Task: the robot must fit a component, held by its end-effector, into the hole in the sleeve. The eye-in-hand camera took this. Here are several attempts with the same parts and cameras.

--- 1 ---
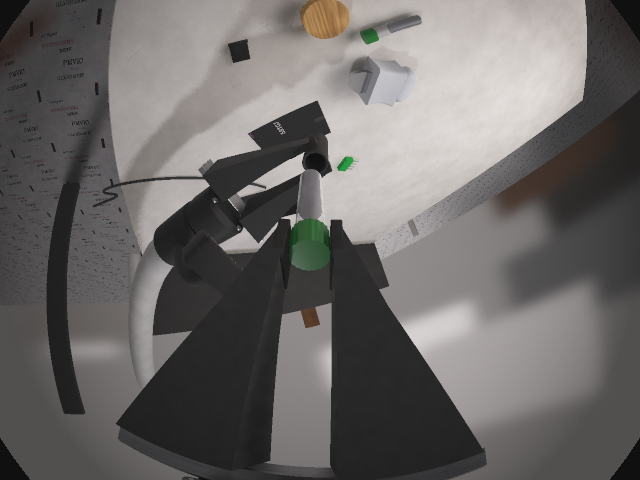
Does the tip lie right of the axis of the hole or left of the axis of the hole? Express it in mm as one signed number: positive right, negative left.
-1.8
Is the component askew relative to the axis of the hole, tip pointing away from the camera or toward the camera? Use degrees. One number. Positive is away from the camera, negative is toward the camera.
+1
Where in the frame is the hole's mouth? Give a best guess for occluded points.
(315, 163)
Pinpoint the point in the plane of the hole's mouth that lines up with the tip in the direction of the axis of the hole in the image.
(312, 163)
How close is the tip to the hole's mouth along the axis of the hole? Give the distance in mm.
27.9 mm

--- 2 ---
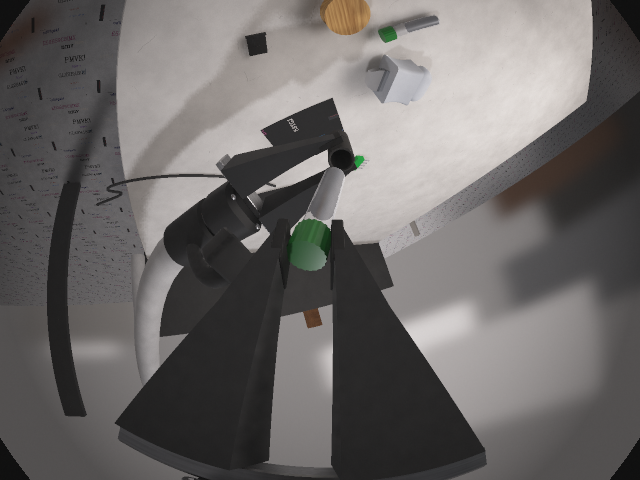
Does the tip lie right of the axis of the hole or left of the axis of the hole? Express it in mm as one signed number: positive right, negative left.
-6.2
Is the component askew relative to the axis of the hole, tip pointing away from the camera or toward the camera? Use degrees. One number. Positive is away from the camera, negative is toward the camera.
0
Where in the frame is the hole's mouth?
(341, 159)
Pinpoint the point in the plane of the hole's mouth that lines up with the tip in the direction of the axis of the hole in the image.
(333, 162)
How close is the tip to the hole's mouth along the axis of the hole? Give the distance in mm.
25.3 mm

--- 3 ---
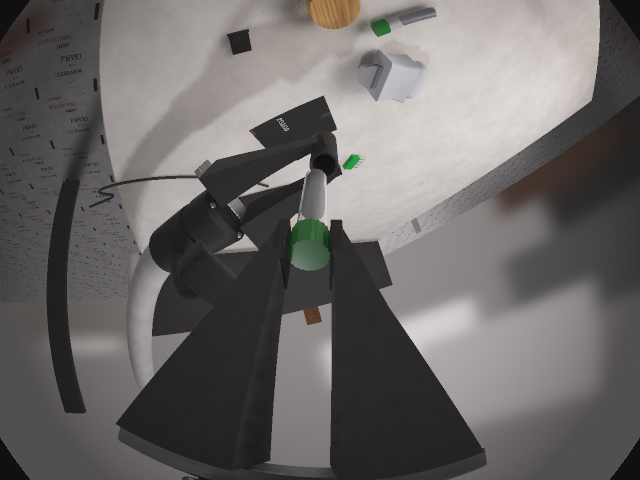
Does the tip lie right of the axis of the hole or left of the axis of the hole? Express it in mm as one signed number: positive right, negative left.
-4.9
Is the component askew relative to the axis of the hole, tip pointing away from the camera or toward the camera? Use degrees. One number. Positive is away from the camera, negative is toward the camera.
+1
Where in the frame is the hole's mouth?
(323, 165)
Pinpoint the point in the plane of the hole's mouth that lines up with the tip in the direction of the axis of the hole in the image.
(316, 171)
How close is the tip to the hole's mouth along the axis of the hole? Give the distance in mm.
9.7 mm

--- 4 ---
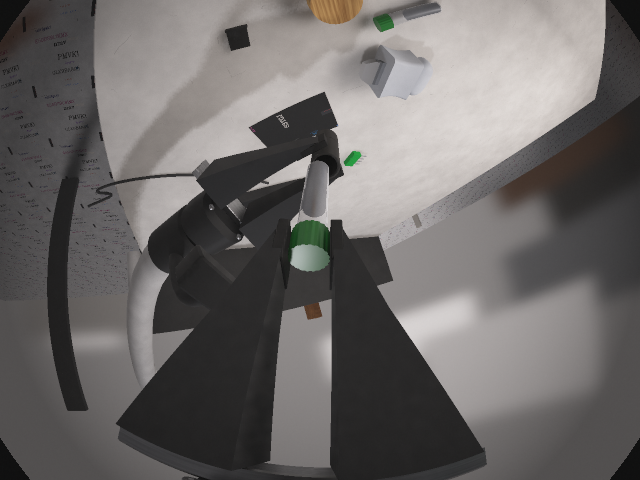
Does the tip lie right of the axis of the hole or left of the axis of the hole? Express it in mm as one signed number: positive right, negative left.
-4.4
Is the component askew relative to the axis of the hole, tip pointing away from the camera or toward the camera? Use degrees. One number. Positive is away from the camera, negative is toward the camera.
-3
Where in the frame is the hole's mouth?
(325, 166)
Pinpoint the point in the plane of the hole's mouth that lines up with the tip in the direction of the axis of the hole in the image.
(318, 166)
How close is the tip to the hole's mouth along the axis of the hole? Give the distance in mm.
4.8 mm

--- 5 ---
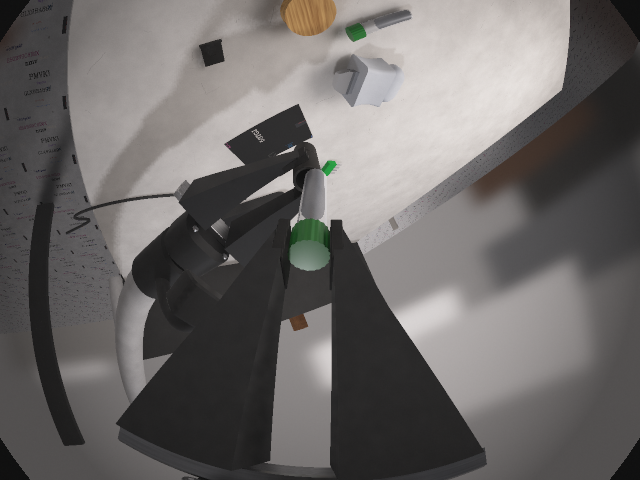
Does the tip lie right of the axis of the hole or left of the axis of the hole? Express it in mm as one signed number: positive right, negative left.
+5.5
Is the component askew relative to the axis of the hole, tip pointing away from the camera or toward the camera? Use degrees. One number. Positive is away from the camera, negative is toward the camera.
+1
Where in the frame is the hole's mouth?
(307, 180)
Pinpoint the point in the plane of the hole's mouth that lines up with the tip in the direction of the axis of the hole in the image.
(315, 177)
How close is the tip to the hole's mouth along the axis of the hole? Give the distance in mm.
0.9 mm

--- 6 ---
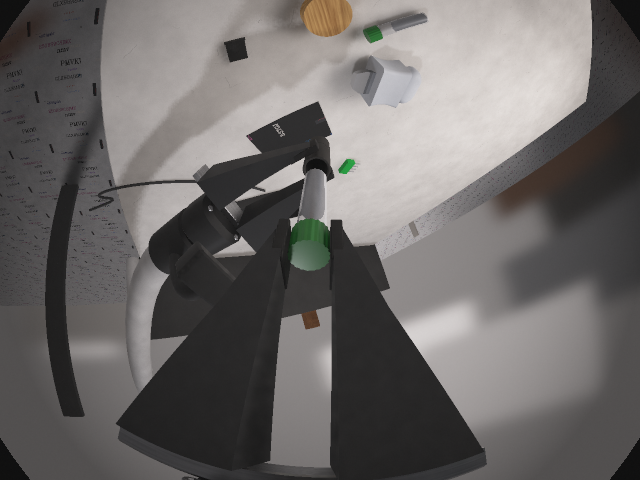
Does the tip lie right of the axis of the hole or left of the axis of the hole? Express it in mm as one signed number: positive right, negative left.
0.0
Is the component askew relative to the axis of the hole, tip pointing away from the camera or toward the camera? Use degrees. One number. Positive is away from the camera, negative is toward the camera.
0
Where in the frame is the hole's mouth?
(316, 169)
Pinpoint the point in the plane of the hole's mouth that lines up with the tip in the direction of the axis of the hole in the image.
(316, 169)
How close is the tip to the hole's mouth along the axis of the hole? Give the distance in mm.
14.5 mm

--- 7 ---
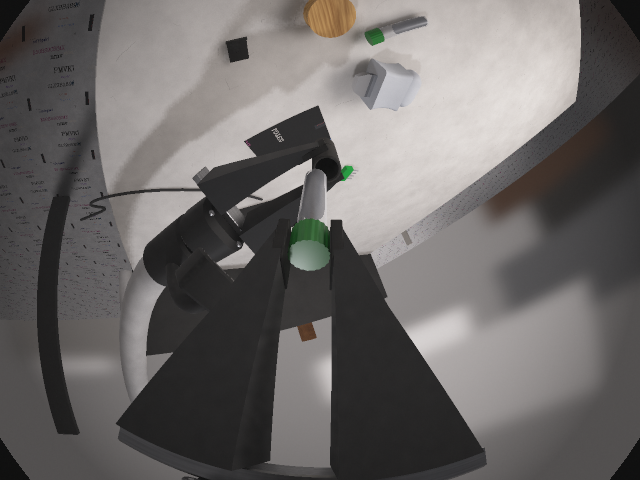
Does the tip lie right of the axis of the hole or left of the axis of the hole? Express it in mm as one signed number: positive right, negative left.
-7.8
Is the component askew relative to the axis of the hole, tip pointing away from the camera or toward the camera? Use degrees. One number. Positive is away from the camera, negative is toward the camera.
-3
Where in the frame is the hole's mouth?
(326, 169)
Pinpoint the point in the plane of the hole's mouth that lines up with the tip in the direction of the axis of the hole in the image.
(315, 174)
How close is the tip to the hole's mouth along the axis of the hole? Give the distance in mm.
6.2 mm

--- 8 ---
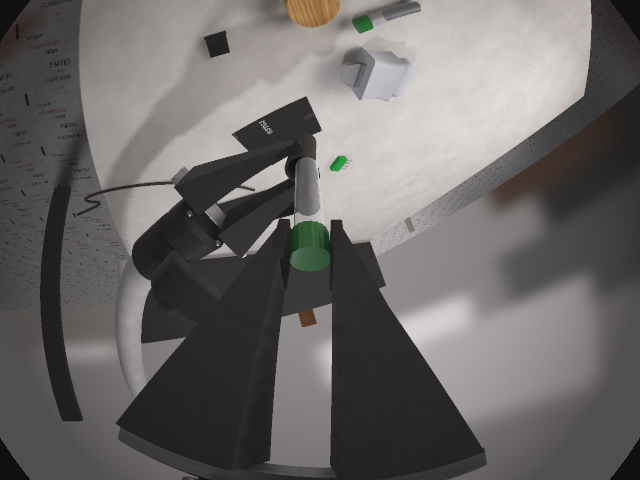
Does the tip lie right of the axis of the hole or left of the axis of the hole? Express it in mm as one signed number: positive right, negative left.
+4.1
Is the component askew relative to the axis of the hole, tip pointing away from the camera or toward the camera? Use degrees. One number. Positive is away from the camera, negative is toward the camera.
-7
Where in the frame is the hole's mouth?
(299, 169)
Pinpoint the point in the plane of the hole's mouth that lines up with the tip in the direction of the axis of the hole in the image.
(306, 165)
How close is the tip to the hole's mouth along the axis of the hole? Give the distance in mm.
1.5 mm
